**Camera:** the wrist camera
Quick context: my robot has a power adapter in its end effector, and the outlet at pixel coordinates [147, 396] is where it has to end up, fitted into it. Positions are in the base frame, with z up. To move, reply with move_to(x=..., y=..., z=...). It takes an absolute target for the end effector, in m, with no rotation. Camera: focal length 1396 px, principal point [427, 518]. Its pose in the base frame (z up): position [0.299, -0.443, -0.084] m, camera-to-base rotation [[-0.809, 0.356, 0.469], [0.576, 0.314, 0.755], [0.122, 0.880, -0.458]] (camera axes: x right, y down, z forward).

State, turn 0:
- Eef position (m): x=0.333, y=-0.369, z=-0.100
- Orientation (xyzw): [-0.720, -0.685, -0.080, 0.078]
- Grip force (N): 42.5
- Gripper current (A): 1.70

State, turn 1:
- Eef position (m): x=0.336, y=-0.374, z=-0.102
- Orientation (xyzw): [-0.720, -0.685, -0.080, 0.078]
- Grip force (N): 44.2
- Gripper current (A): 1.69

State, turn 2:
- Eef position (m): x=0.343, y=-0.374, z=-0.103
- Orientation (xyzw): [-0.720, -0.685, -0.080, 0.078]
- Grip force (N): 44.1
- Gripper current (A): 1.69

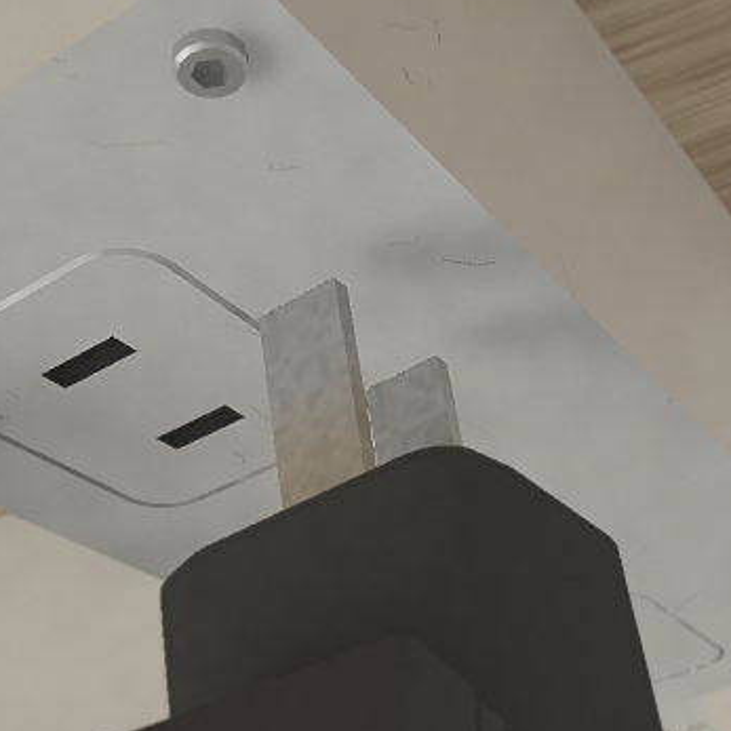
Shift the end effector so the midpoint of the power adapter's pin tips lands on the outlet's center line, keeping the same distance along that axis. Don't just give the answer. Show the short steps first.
Now at x=0.343, y=-0.374, z=-0.103
Move by x=0.020, y=0.000, z=0.000
x: 0.343 + 0.020 = 0.363
y: -0.374 + 0.000 = -0.374
z: -0.103 + 0.000 = -0.103
Answer: move_to(x=0.363, y=-0.374, z=-0.103)

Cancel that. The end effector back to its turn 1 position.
move_to(x=0.336, y=-0.374, z=-0.102)
